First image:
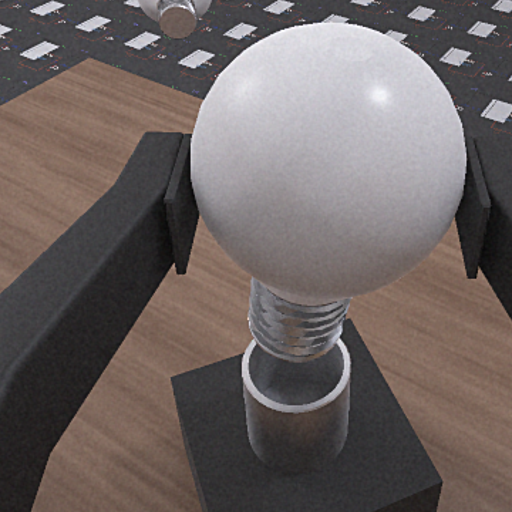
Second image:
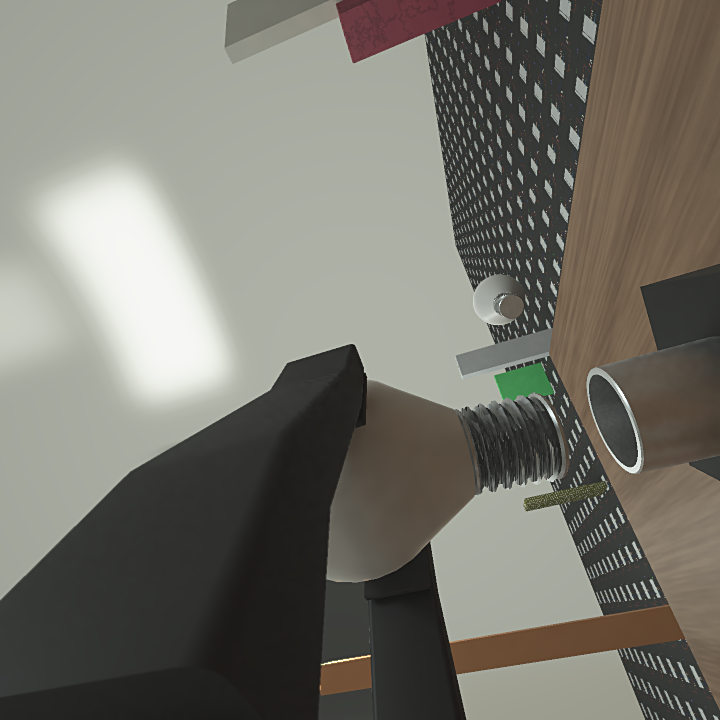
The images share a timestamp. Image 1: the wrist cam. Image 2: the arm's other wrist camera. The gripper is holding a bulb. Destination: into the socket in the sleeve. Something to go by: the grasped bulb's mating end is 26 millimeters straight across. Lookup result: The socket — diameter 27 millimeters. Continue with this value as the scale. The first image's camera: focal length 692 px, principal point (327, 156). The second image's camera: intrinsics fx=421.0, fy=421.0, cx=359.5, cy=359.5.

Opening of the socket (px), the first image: (296, 362)
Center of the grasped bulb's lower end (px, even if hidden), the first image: (294, 321)
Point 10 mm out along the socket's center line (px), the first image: (295, 340)
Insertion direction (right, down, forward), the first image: [-0.01, 0.80, 0.60]
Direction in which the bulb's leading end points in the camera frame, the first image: [-0.15, 0.73, 0.67]
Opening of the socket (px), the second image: (611, 419)
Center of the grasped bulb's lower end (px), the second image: (549, 434)
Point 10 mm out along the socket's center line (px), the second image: (574, 428)
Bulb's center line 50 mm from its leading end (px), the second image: (381, 467)
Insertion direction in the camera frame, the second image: [0.95, -0.28, -0.17]
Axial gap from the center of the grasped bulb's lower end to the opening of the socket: 17 mm
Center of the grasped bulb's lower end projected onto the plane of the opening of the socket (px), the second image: (610, 419)
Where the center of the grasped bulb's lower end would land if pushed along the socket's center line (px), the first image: (295, 361)
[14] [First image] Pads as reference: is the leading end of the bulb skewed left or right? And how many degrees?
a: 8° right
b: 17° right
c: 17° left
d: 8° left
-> d
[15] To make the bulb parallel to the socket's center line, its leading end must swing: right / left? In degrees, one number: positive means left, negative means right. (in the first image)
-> -8
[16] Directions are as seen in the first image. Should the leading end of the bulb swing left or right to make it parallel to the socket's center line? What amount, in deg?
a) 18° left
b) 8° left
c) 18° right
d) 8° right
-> d
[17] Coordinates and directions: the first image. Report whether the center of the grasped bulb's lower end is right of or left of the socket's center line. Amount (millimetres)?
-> 0 mm
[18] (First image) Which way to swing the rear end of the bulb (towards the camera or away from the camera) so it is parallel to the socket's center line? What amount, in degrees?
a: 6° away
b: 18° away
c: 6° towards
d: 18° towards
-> a
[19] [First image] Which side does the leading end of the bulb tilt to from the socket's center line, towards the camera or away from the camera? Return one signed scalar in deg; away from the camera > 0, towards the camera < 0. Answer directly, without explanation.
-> 6
